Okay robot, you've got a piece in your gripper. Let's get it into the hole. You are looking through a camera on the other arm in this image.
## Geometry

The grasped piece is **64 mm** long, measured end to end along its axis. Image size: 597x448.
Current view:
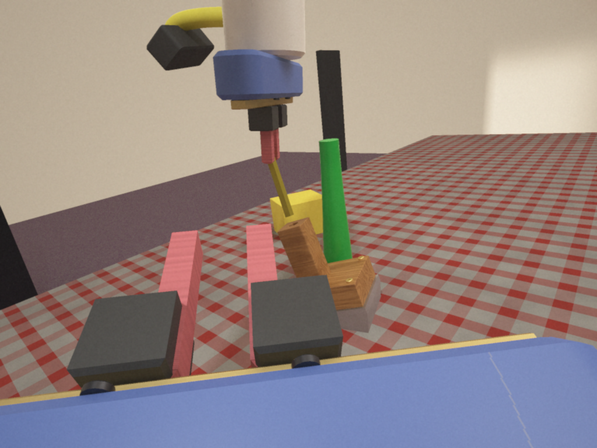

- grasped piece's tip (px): [289, 216]
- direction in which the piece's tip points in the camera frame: [0.31, 0.94, 0.09]
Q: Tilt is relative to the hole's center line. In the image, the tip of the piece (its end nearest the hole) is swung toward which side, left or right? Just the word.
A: left
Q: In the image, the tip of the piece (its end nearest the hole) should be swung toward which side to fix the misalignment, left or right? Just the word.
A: right
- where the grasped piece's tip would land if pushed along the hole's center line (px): [293, 224]
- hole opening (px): [293, 224]
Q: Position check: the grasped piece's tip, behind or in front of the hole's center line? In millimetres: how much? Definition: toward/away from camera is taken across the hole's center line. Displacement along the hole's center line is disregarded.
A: Unclear from this view: somewhere between 8.0 mm in front and 10.0 mm behind. I'd look again from closer, or from another side.
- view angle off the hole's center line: 78°
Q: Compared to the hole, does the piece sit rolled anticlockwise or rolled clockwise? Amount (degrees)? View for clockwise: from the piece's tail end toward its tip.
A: Can't tell exactly from this view: probably between 26° clockwise and 24° anticlockwise. A closer look or another angle would help.
